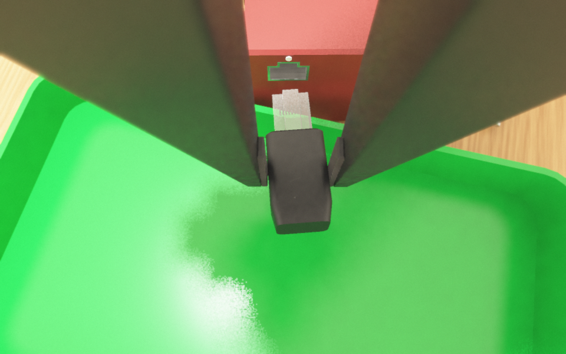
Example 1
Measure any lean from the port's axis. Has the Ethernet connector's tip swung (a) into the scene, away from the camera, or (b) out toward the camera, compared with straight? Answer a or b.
a
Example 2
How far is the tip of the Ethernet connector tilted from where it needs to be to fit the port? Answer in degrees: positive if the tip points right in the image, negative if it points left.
-4°
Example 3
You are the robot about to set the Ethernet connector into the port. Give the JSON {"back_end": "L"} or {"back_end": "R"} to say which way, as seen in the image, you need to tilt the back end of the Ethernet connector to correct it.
{"back_end": "L"}
